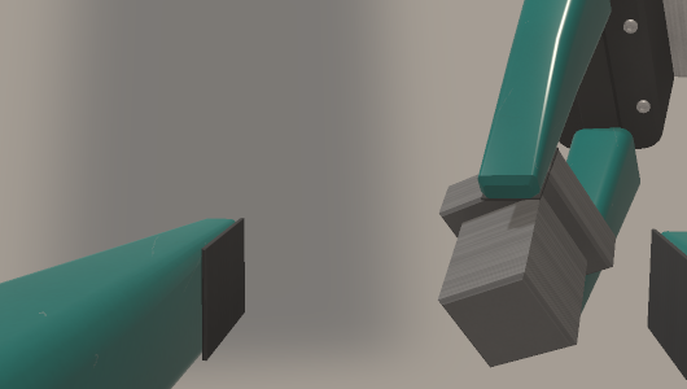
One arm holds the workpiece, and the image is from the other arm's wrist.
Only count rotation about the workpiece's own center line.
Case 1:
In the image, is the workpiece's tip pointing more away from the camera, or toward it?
toward
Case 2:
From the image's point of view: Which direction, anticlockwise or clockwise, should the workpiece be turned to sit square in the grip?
clockwise
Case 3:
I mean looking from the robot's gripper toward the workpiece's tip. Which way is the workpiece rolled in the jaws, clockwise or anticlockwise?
clockwise
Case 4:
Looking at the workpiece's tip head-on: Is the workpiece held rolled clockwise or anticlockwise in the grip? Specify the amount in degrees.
19° anticlockwise
